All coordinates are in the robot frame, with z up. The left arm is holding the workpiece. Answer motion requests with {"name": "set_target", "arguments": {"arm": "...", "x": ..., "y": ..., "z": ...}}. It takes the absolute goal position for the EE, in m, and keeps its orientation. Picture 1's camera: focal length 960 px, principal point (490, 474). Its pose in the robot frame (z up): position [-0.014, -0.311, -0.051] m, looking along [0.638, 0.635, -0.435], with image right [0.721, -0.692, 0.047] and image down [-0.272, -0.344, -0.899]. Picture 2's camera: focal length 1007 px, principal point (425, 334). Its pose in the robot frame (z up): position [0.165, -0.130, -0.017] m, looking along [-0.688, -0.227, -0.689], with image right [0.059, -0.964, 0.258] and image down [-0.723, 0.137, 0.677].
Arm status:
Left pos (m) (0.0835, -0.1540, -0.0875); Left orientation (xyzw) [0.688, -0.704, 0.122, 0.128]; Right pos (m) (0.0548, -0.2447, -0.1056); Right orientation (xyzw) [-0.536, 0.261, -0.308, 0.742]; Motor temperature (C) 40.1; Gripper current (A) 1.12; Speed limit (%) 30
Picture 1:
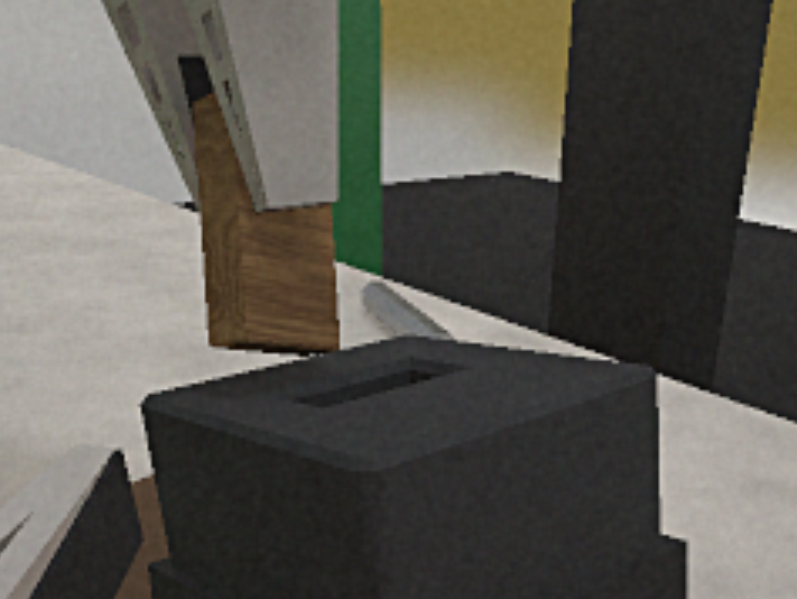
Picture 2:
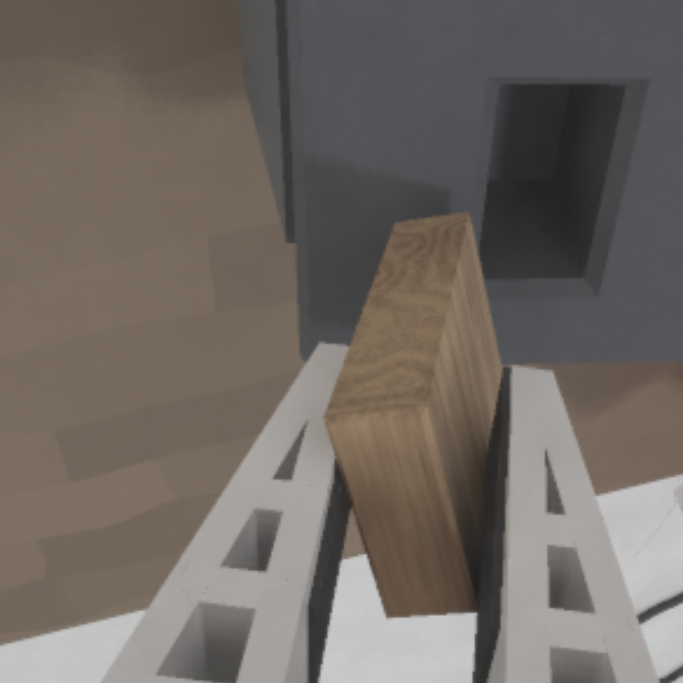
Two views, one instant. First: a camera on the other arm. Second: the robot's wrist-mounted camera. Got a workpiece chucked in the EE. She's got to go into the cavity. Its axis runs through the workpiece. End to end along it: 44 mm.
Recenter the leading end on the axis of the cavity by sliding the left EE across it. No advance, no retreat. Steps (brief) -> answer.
Now at (0.0835, -0.1540, -0.0875)
Move by (0.0114, -0.0121, 0.0021)
x: 0.0835 + 0.0114 = 0.0949
y: -0.1540 - 0.0121 = -0.1661
z: -0.0875 + 0.0021 = -0.0854
Answer: {"name": "set_target", "arguments": {"arm": "left", "x": 0.0949, "y": -0.1661, "z": -0.0854}}
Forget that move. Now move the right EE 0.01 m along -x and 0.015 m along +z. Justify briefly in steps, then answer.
Now at (0.0548, -0.2447, -0.1056)
Move by (-0.0100, 0.0000, 0.0150)
x: 0.0548 - 0.0100 = 0.0448
y: -0.2447 + 0.0000 = -0.2447
z: -0.1056 + 0.0150 = -0.0906
Answer: {"name": "set_target", "arguments": {"arm": "right", "x": 0.0448, "y": -0.2447, "z": -0.0906}}
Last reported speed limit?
30%
